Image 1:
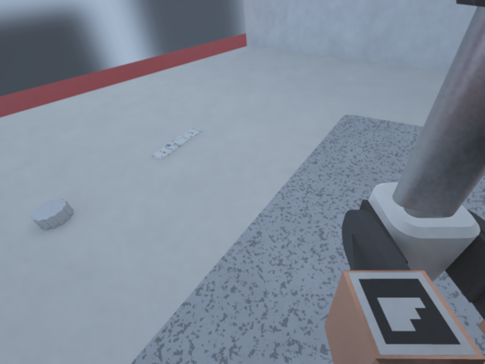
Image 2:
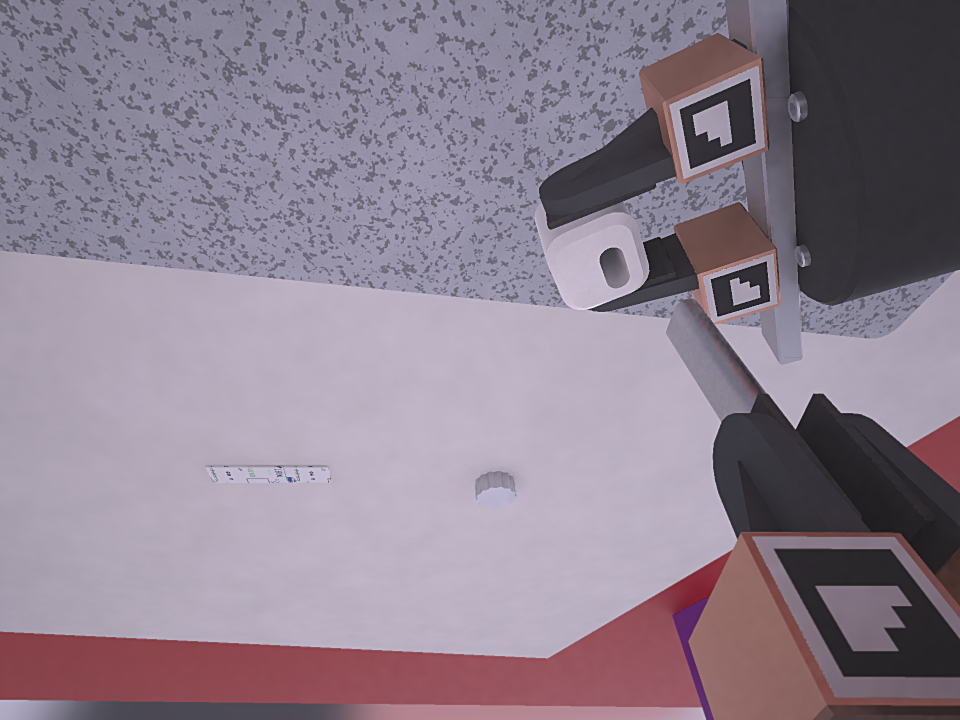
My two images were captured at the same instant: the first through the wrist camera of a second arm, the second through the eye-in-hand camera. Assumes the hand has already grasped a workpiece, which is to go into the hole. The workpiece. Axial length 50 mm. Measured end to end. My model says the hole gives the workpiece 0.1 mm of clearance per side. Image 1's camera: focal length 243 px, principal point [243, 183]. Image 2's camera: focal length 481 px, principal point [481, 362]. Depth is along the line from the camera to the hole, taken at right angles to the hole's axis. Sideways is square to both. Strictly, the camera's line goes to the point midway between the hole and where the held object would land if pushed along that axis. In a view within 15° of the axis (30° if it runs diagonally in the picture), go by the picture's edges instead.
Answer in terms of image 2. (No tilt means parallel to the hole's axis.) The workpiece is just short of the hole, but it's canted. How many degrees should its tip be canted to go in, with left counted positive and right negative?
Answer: -2.5°
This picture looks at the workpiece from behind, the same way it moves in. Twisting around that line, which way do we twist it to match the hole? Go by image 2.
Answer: Counterclockwise.
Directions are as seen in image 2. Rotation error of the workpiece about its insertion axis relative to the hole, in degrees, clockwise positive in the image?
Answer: +26.9
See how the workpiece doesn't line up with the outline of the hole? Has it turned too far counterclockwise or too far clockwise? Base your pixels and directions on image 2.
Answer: clockwise
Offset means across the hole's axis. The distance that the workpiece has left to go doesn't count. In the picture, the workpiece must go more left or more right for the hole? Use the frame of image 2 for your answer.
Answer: More left
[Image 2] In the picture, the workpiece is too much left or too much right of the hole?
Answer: Too much right
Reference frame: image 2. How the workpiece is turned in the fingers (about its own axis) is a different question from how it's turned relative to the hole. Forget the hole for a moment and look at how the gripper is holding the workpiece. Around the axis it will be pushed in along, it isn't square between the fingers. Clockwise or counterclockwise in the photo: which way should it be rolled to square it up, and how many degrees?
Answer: counterclockwise, 2.3 degrees
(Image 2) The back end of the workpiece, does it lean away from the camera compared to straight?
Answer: Yes
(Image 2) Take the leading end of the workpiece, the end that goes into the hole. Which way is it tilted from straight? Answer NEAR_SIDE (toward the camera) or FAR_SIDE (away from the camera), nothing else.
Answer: NEAR_SIDE
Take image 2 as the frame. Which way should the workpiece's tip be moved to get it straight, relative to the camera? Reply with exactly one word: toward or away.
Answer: away
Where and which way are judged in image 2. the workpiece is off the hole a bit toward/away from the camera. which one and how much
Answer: away, 12.5 mm
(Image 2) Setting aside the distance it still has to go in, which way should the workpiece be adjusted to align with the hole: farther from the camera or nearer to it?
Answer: Nearer
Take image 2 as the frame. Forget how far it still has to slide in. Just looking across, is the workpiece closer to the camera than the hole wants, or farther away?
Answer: farther away
